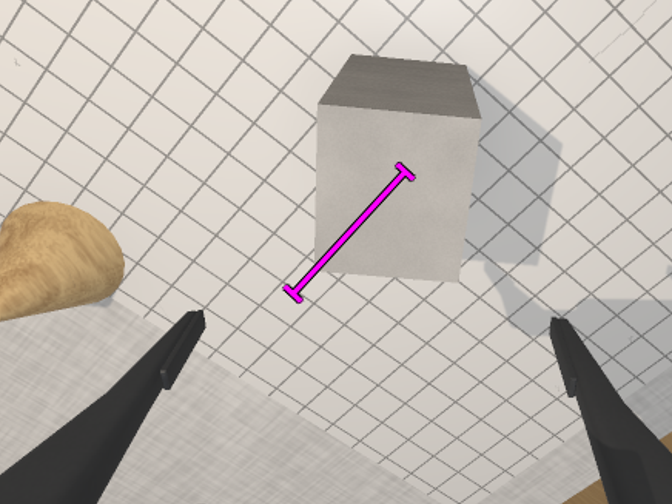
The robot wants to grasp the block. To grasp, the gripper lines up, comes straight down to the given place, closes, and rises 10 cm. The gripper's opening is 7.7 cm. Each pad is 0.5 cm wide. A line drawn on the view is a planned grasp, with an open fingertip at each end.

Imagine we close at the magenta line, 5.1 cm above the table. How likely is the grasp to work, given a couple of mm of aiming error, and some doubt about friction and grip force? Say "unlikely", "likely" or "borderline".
unlikely
